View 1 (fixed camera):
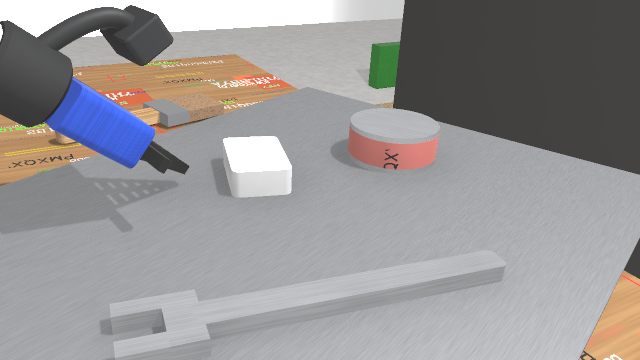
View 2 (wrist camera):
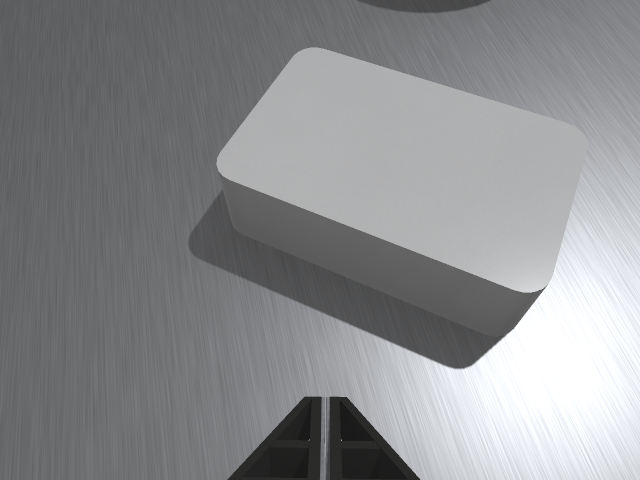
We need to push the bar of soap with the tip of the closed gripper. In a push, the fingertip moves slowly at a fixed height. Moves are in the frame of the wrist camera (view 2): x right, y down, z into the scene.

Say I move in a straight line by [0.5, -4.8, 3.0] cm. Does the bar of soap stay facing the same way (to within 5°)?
No.

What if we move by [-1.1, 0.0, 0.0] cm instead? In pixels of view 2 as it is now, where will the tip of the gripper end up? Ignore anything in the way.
[267, 414]
